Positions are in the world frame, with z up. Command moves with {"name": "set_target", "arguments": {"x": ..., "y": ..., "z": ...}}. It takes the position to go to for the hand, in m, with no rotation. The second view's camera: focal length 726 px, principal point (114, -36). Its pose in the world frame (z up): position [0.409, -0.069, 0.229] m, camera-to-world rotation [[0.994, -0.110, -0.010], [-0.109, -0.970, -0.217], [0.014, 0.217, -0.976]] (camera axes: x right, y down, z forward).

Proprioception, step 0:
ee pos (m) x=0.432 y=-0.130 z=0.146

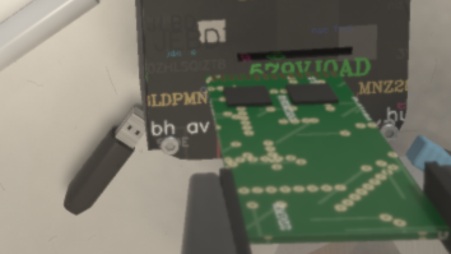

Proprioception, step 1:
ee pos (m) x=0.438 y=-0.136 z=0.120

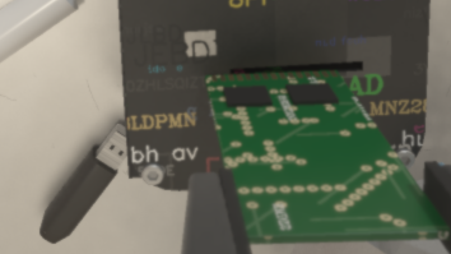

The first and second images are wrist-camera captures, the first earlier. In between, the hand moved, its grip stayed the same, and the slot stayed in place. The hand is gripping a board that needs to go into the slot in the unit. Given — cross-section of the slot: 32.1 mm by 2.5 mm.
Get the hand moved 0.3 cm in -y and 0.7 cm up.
{"name": "set_target", "arguments": {"x": 0.438, "y": -0.139, "z": 0.127}}

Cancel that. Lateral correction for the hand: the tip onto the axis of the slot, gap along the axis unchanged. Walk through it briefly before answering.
Now at x=0.438 y=-0.136 z=0.120
Move by x=0.007 y=0.000 z=0.000
x: 0.438 + 0.007 = 0.445
y: -0.136 + 0.000 = -0.136
z: 0.120 + 0.000 = 0.120
Final answer: {"name": "set_target", "arguments": {"x": 0.445, "y": -0.136, "z": 0.120}}
